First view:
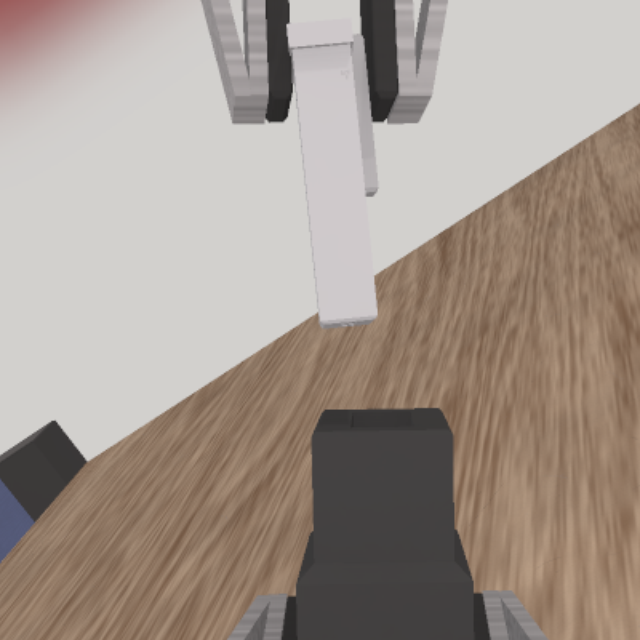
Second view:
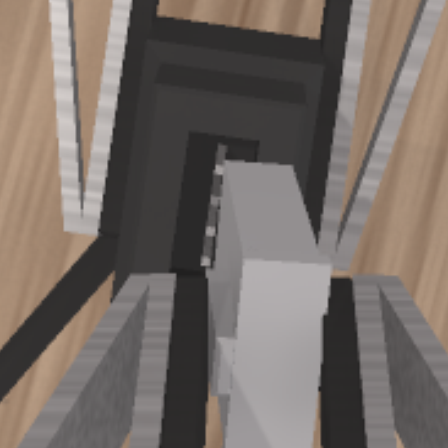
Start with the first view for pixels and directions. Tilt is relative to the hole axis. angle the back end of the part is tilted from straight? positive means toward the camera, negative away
-4°
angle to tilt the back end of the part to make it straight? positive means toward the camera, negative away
+4°
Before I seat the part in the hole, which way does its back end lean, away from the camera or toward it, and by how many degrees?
Away from the camera, by 4 degrees.
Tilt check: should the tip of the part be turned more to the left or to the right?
left
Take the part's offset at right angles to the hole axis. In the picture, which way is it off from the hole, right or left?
left
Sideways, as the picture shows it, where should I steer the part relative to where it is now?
Further right
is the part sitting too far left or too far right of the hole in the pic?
too far left
